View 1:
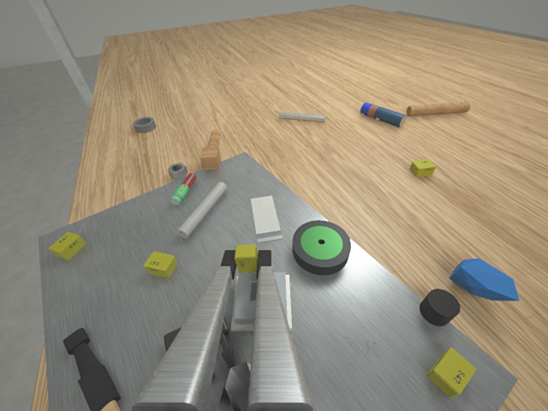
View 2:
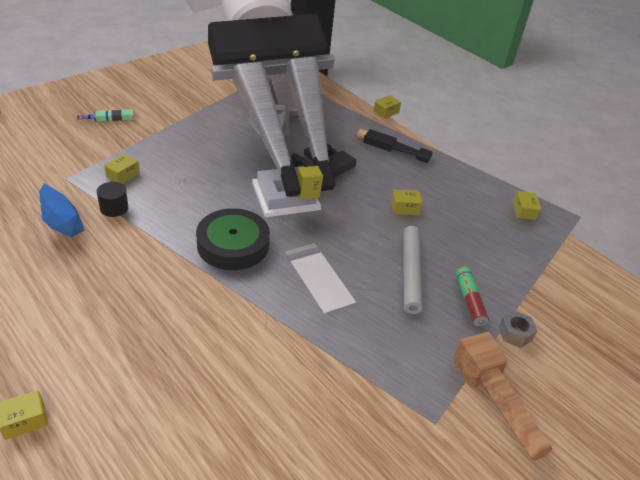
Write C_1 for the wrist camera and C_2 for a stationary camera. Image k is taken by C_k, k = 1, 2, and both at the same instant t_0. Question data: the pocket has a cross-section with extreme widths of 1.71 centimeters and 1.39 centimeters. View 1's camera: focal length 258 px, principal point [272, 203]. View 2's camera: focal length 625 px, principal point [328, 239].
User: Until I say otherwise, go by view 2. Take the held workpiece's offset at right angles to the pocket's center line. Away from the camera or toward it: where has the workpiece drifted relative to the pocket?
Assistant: Toward it

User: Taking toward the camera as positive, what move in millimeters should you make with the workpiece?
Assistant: -14.0 mm

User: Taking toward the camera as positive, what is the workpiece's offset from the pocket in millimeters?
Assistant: 14.0 mm

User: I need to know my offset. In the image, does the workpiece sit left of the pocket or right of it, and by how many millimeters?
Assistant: Right of it, 15.5 mm

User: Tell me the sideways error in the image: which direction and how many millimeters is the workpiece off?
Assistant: Right, 15.5 mm

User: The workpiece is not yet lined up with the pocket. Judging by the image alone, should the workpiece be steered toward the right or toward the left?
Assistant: Toward the left
